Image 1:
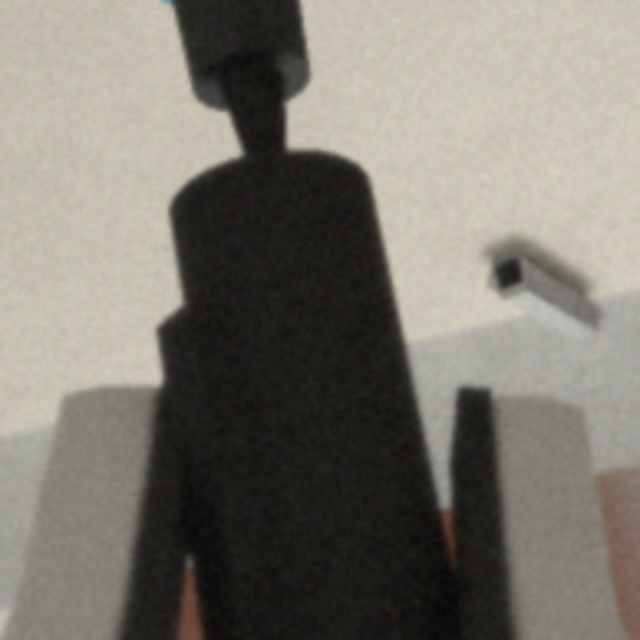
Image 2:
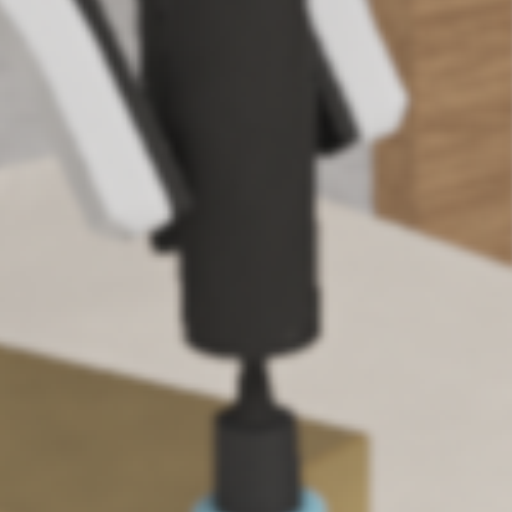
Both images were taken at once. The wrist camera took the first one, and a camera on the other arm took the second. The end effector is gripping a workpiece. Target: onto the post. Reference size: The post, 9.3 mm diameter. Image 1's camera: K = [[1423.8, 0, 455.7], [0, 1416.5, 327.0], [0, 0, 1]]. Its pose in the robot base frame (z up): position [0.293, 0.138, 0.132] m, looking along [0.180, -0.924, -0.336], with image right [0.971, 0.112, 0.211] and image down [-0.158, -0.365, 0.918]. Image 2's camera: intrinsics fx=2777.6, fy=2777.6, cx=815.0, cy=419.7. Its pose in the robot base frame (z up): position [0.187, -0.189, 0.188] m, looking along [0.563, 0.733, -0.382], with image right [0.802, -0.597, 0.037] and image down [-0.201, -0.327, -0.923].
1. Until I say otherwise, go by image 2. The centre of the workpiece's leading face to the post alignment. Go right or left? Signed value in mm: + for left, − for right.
0.1
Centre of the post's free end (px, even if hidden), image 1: [267, 163]
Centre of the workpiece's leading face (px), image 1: [270, 196]
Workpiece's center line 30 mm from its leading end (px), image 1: [351, 628]
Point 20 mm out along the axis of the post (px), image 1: [320, 437]
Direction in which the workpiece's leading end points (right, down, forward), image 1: [-0.21, -0.92, 0.34]
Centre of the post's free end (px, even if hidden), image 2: [252, 356]
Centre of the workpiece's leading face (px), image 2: [252, 337]
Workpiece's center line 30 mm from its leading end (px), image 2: [238, 44]
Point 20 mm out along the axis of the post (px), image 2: [244, 165]
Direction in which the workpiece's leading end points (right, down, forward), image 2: [-0.03, 0.92, 0.38]
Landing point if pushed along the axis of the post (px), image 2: [253, 358]
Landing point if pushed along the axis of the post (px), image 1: [265, 167]
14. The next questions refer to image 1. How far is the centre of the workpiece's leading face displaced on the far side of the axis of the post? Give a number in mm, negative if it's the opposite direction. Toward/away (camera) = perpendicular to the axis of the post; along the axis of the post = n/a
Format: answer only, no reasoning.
0.6
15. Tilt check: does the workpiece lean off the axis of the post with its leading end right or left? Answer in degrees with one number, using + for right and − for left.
0
